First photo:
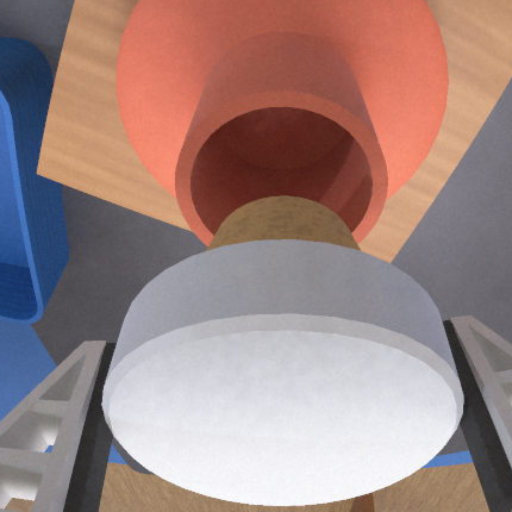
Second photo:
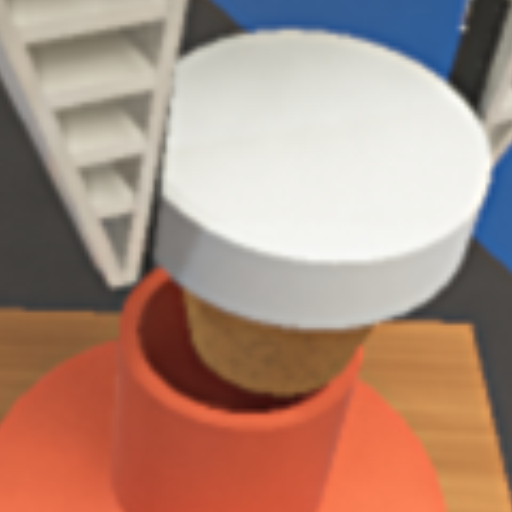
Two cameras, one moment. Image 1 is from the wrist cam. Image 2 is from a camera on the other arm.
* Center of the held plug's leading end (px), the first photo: [283, 255]
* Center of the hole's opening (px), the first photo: [281, 191]
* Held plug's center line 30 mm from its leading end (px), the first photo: [282, 420]
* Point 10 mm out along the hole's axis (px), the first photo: [281, 228]
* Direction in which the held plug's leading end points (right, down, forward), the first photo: [0.01, -0.51, 0.86]
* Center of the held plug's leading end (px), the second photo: [273, 331]
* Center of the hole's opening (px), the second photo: [241, 334]
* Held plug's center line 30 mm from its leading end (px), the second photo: [309, 151]
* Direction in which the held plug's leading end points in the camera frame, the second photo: [-0.05, 0.61, 0.79]
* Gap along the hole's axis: 7.5 mm
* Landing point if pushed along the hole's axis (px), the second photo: [266, 368]
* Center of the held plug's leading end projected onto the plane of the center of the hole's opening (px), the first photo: [283, 226]

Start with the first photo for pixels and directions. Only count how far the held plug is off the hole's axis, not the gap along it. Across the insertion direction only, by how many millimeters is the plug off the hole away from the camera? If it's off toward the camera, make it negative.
+7.1 mm

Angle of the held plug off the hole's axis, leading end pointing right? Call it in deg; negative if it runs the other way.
0
